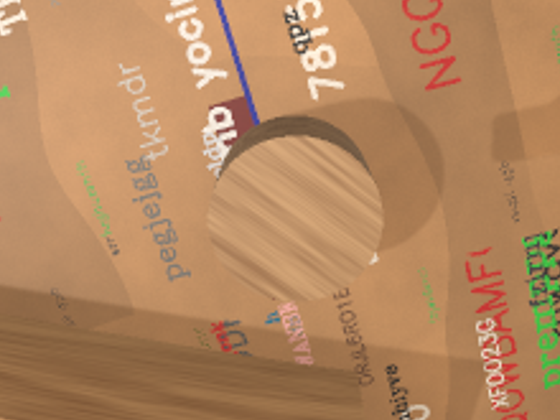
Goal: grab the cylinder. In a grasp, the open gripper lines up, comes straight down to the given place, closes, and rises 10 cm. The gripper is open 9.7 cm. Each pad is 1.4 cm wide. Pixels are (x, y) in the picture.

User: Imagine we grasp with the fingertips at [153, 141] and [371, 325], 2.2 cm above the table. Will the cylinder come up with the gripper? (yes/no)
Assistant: yes
